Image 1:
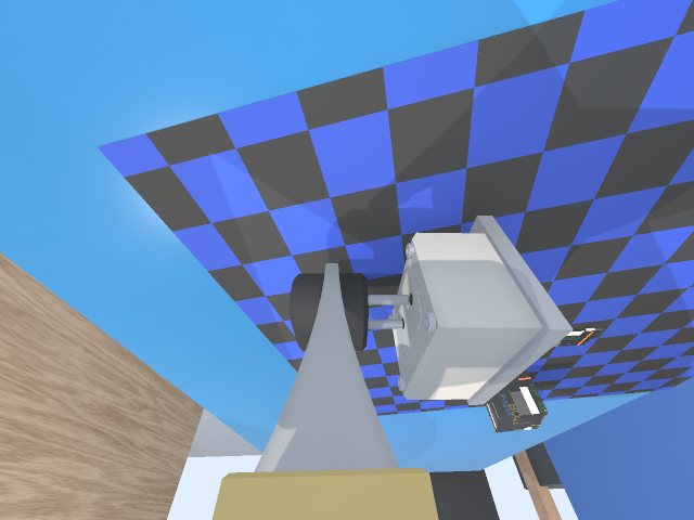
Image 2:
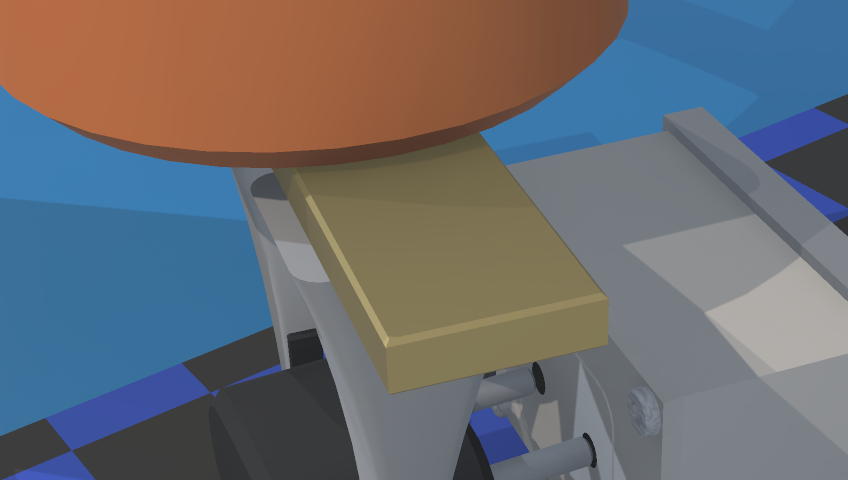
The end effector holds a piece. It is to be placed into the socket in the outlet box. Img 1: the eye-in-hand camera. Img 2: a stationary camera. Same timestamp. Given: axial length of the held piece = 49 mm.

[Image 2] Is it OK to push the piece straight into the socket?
No. Swing the piece's back end 2.7° up in the image, pivoting on its tip. Then push it straight in.
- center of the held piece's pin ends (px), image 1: [405, 312]
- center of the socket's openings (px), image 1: [406, 312]
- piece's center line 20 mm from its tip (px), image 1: [360, 312]
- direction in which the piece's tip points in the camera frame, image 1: [1.00, -0.02, -0.01]
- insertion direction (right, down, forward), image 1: [1.00, 0.01, 0.04]
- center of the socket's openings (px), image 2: [563, 413]
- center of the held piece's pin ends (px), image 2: [558, 413]
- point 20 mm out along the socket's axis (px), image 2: [436, 445]
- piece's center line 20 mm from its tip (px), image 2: [434, 452]
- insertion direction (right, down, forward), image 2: [0.94, -0.21, 0.26]
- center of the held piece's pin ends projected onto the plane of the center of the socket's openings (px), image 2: [563, 412]
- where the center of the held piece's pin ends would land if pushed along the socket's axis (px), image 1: [406, 312]

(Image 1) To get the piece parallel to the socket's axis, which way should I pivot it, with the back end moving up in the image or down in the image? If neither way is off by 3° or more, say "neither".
neither
